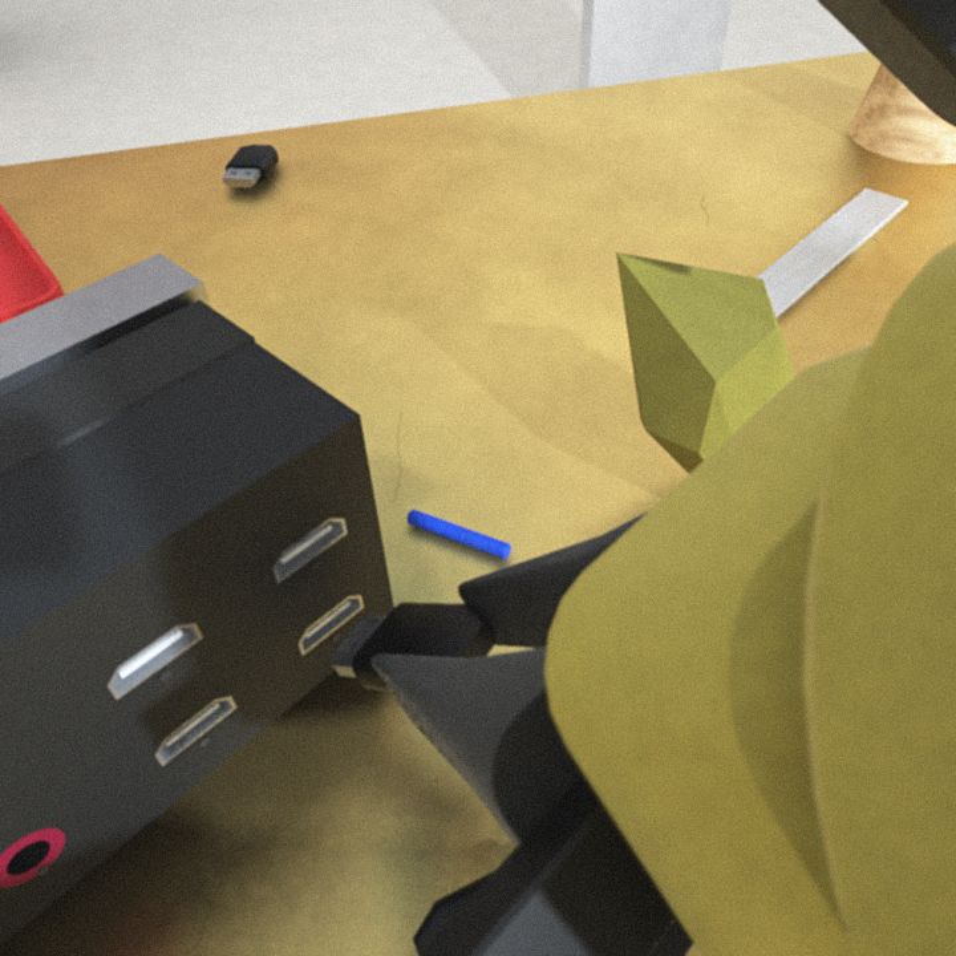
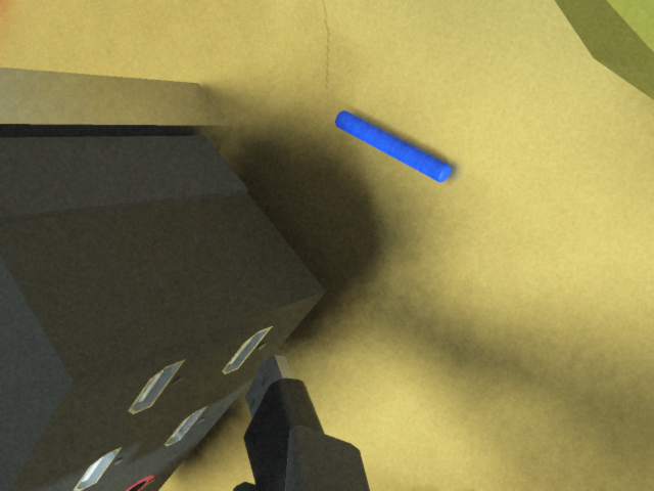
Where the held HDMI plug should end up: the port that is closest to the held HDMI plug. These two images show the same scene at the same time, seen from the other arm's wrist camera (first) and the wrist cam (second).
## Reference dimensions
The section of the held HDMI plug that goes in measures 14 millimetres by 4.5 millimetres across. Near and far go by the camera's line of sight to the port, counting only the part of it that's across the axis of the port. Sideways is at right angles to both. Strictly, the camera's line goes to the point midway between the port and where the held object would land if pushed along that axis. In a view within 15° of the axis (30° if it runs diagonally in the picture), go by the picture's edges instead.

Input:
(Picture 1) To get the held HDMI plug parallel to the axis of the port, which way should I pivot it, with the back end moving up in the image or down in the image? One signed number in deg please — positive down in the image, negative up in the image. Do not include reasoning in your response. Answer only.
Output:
22

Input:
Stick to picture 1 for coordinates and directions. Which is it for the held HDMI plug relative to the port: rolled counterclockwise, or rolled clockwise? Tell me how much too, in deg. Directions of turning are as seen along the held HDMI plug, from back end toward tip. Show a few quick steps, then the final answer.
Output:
Across its tip, its midline runs from (333, 667) to (376, 617)
Matched to the port, that would run from (333, 667) to (376, 617)
So it's rolled about 0°
Answer: 0 deg

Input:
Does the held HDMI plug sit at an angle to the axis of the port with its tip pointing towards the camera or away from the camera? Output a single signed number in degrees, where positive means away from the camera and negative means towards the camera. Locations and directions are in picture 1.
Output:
27
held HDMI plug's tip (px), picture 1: (355, 641)
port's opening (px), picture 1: (331, 621)
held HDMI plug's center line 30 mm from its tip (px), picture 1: (464, 650)
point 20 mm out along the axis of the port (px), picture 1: (396, 681)
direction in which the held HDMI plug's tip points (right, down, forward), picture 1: [-0.73, 0.09, 0.67]
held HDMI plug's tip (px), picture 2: (263, 379)
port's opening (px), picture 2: (243, 352)
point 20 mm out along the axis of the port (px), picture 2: (298, 428)
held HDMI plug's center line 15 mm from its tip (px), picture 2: (281, 433)
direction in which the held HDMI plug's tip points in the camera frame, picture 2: [-0.31, -0.51, 0.80]
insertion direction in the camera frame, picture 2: [-0.61, -0.73, 0.33]
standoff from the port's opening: 7.4 mm
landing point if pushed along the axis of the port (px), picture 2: (243, 351)
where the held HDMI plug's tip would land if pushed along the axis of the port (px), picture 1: (331, 620)
